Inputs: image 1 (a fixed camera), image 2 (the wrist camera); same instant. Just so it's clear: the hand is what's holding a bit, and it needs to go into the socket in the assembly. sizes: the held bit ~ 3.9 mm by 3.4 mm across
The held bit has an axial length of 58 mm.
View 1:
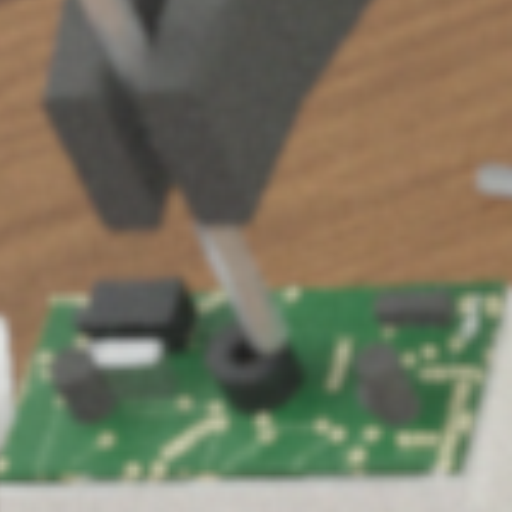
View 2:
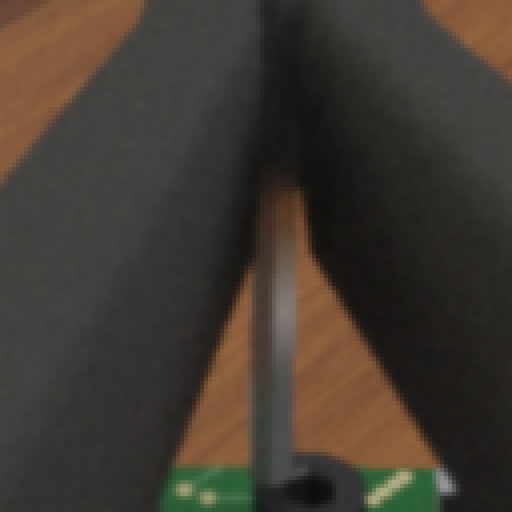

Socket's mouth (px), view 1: (246, 348)
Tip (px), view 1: (270, 339)
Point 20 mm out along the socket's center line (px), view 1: (183, 220)
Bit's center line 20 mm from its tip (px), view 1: (207, 210)
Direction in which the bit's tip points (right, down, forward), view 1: [0.31, 0.69, 0.65]
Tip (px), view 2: (269, 473)
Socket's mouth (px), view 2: (310, 487)
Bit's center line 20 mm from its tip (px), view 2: (273, 245)
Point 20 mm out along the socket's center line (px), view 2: (315, 261)
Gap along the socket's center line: 1.3 mm
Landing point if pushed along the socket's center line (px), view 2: (269, 487)
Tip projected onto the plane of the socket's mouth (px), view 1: (274, 347)

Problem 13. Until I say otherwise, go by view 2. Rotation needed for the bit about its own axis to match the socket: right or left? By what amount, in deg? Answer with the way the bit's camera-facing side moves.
Can't tell exactly from this view: somewhere between 24° left and 6° right. A closer look or another angle would help.

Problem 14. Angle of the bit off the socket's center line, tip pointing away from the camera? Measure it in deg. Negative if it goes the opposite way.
0

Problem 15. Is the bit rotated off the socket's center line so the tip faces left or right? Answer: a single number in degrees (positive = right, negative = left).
0

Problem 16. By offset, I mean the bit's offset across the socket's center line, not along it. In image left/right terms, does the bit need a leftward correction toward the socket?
No

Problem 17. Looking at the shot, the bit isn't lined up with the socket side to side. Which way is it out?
Left

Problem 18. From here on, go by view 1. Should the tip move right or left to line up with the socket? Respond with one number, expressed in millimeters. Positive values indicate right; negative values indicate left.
-2.7

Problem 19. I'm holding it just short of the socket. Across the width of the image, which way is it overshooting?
To the right.

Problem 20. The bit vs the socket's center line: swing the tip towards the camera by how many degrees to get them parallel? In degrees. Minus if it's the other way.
0

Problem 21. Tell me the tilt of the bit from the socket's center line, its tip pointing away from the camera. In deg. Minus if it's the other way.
0
